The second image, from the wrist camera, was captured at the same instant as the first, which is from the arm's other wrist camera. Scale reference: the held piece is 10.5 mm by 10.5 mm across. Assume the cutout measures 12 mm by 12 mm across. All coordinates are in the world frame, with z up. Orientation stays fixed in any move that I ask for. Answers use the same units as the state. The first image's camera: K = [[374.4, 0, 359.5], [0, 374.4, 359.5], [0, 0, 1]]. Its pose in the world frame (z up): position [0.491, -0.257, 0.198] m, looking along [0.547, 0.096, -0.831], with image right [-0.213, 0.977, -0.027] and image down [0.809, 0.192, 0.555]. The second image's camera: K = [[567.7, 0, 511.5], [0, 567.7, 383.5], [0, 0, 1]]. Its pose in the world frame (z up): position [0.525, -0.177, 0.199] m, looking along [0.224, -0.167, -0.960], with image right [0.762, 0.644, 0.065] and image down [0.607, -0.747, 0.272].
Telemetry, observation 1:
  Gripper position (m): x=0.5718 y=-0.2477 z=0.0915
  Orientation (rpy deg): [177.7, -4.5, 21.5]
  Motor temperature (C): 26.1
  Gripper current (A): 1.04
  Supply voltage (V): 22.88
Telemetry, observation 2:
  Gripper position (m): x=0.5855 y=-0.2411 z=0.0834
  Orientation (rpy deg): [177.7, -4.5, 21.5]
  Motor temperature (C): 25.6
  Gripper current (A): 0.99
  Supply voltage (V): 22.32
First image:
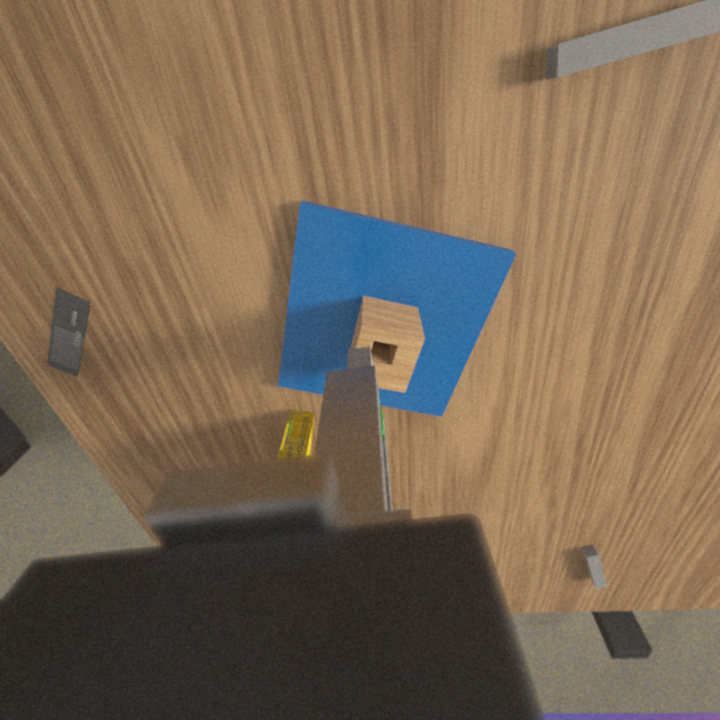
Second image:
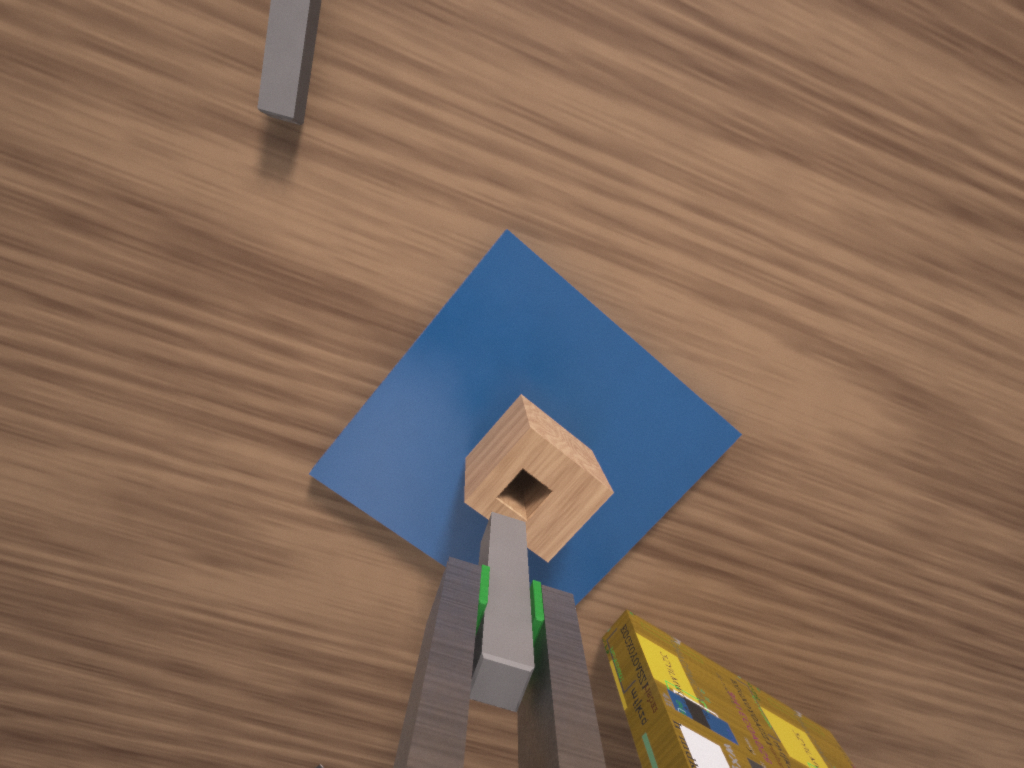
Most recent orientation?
[177.7, -4.5, 21.5]
